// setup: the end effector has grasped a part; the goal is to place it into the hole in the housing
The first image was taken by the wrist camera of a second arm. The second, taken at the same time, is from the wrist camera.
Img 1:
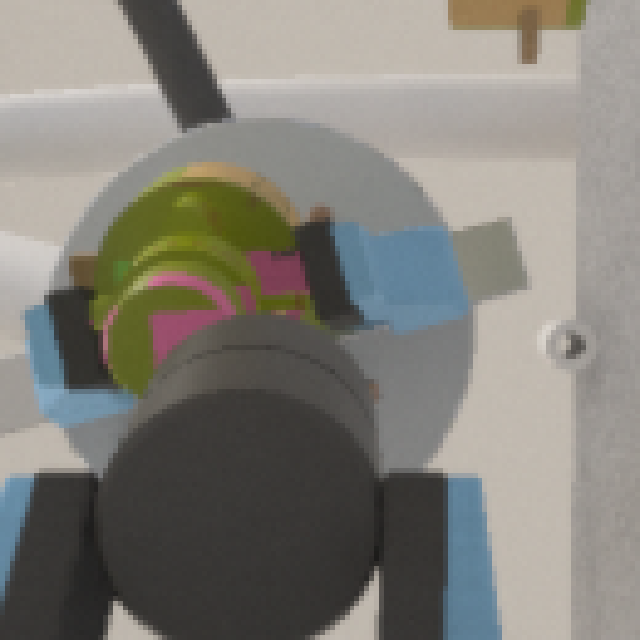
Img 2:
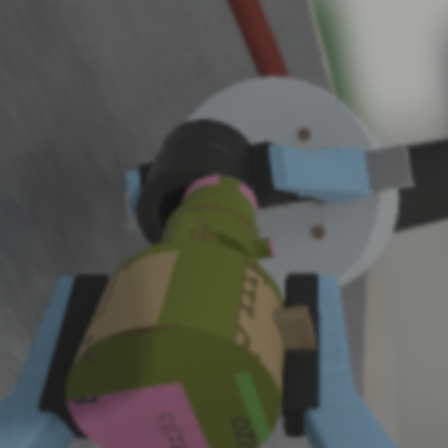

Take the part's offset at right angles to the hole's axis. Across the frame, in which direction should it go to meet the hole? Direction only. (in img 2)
left

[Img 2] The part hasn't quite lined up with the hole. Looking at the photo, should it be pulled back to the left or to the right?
It should be pulled back to the left.

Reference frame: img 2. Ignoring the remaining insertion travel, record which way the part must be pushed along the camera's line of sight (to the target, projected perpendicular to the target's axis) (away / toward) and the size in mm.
Away, 12.0 mm
